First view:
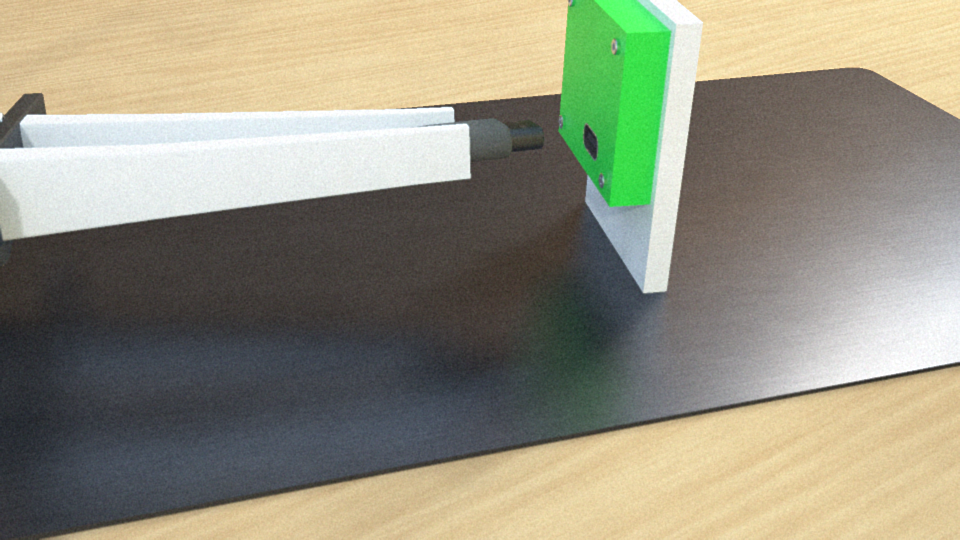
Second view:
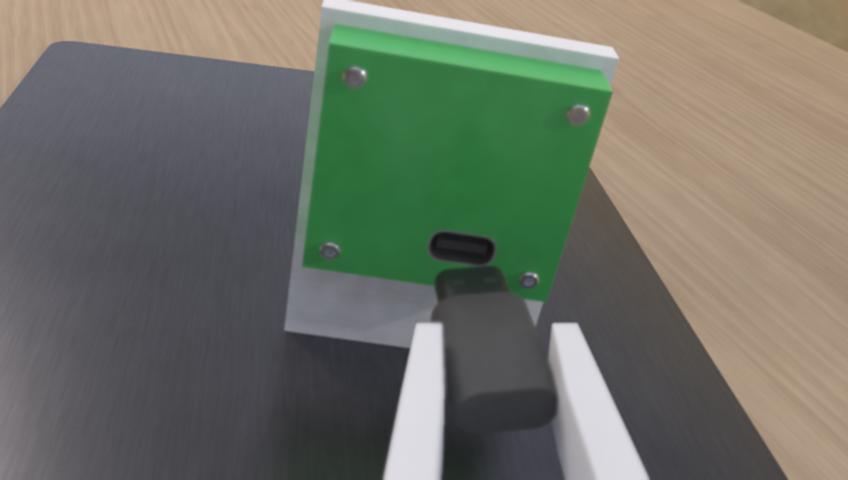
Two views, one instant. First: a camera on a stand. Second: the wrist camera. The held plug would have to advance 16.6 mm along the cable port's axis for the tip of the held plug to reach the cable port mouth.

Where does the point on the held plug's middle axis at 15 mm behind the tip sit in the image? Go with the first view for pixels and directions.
(485, 139)
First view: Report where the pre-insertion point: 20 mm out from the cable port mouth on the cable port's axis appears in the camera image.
(523, 145)
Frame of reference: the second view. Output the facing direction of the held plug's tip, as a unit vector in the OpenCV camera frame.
[-0.13, -0.53, 0.84]
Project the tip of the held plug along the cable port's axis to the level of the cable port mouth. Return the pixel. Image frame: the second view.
(464, 235)
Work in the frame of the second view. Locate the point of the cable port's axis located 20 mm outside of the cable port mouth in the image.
(466, 304)
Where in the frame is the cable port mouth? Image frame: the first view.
(590, 141)
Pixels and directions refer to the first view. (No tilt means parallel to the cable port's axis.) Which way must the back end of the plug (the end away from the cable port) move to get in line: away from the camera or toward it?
Away from the camera
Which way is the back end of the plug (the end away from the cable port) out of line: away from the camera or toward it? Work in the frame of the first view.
Toward it
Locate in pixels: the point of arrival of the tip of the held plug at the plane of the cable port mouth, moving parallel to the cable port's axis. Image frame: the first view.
(591, 131)
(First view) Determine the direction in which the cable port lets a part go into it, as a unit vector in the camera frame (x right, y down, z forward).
[0.98, -0.07, 0.19]
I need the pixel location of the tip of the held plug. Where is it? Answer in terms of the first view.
(535, 134)
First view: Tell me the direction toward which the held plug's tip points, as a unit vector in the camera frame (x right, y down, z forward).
[0.95, -0.13, 0.29]
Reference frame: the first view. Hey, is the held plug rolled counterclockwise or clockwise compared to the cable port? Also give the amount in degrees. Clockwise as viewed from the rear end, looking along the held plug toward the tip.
Counterclockwise, 10°
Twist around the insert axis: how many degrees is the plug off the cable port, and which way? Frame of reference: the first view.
10°, counterclockwise
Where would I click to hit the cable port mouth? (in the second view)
(462, 248)
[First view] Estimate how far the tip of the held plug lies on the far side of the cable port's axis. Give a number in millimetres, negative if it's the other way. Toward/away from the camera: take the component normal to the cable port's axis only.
-1.2
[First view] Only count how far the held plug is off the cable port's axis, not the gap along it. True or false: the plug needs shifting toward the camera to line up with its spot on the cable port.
False
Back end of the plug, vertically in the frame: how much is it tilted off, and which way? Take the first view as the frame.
3°, down
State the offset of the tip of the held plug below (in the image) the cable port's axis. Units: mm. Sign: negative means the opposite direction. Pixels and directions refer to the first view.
-2.9
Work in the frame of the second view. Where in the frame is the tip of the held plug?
(468, 280)
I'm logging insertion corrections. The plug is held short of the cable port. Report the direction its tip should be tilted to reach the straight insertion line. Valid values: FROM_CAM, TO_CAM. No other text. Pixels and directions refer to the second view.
FROM_CAM
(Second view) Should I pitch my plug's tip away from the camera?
Yes.
